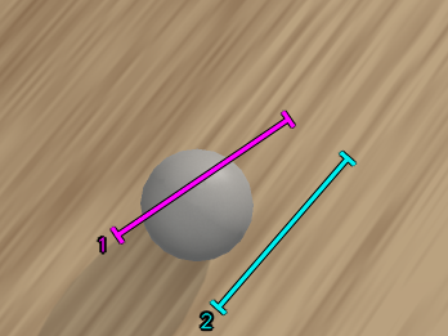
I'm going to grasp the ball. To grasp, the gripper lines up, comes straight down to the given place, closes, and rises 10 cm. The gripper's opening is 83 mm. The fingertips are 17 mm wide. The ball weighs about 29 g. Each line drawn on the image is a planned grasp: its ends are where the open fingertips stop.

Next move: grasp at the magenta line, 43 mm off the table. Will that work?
No
